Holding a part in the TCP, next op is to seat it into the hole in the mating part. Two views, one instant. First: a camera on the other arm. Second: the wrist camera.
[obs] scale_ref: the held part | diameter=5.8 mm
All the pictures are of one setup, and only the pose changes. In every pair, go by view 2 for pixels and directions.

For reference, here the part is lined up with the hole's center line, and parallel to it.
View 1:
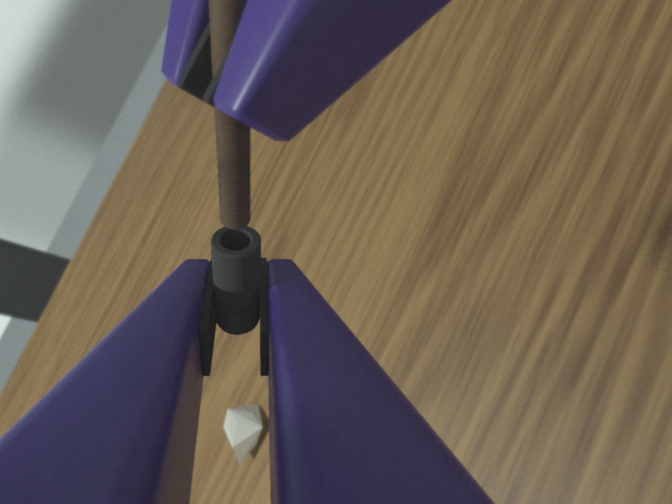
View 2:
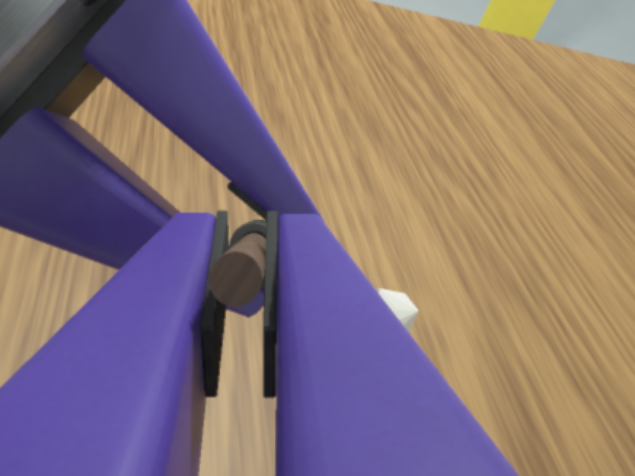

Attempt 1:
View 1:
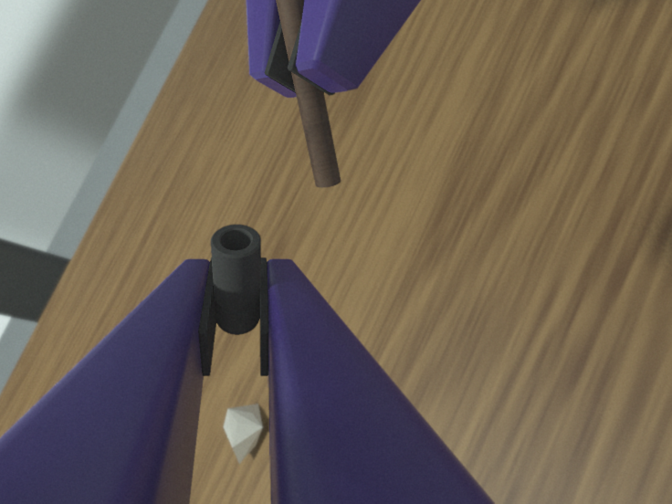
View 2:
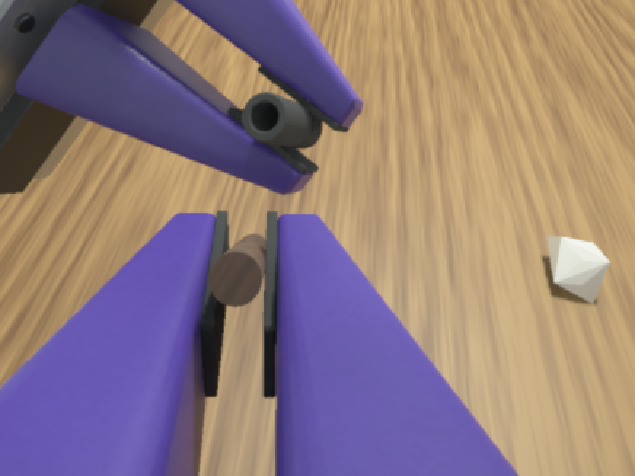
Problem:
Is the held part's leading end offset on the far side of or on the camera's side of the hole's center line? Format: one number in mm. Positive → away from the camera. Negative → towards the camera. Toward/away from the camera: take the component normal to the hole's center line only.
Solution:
-0.5

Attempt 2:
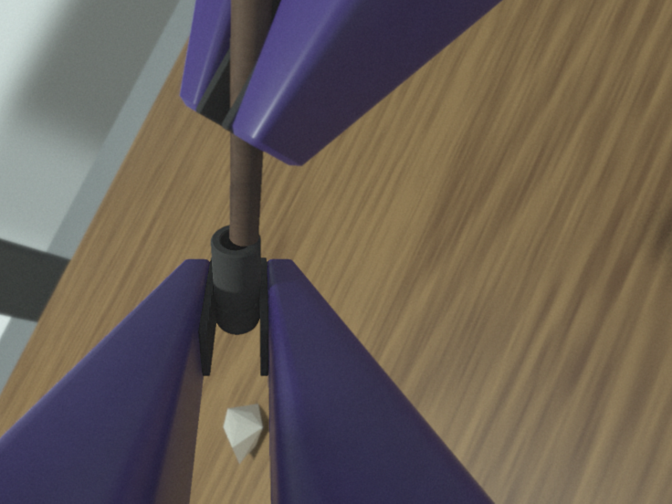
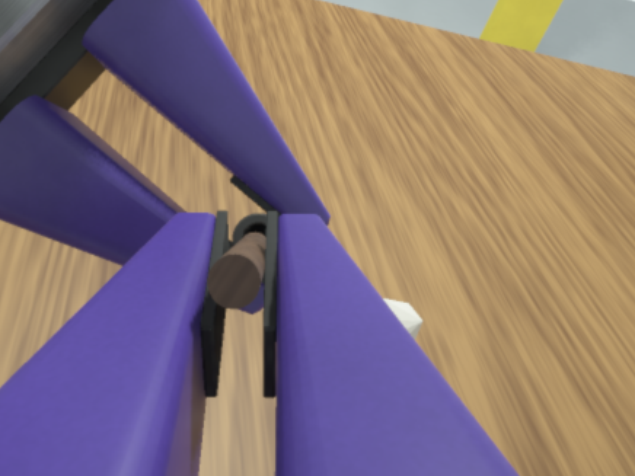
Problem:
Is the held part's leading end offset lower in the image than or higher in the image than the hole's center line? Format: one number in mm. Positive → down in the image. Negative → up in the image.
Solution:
1.5

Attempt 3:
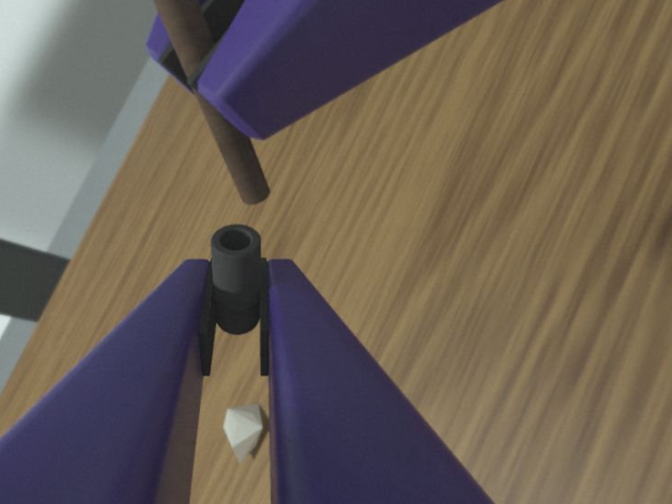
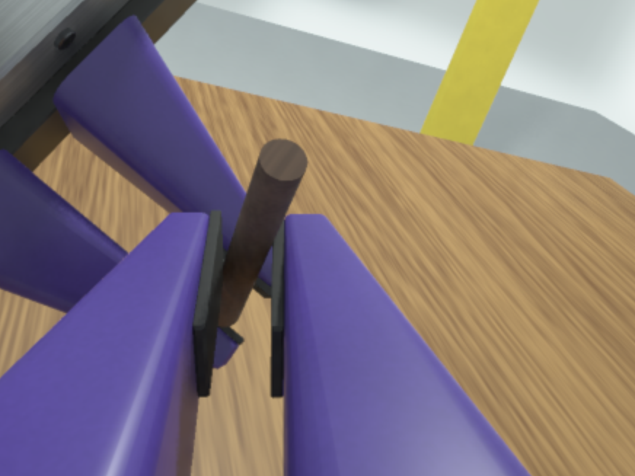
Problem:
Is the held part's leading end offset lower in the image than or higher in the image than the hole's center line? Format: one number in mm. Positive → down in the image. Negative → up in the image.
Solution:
4.9

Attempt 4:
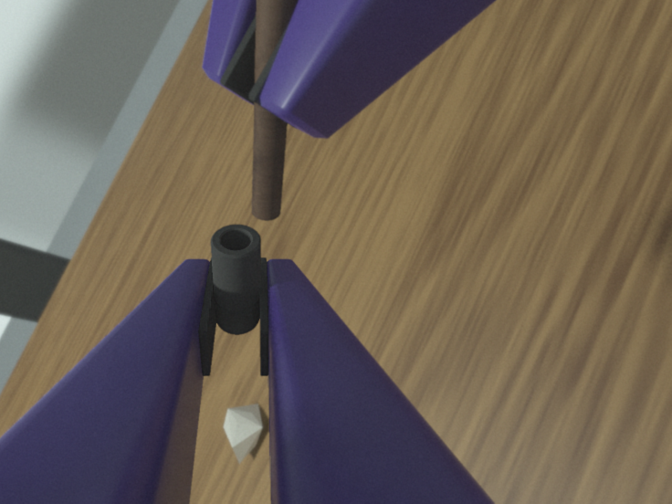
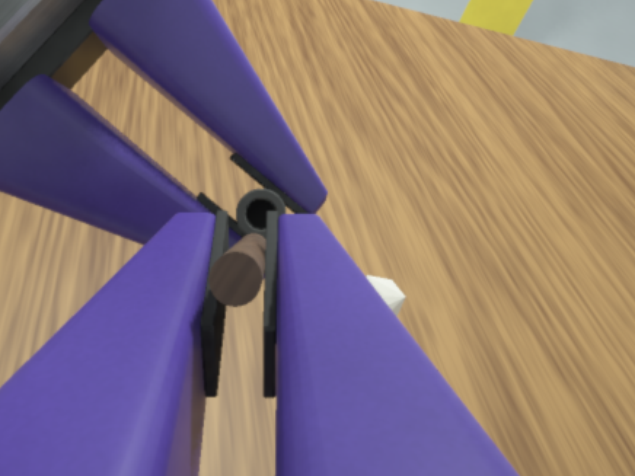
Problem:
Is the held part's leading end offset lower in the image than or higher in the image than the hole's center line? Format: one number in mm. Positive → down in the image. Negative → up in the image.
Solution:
6.4

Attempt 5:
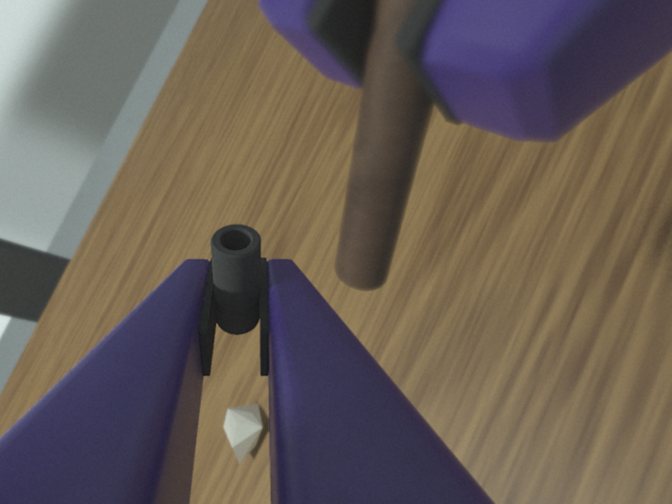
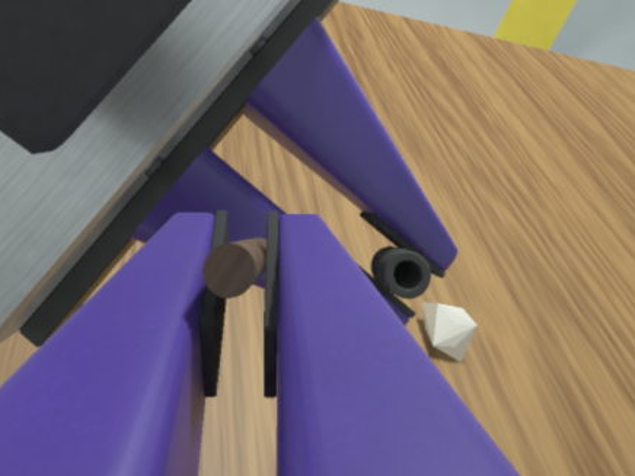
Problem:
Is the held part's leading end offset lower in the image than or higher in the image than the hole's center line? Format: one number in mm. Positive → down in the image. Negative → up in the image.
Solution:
-5.5
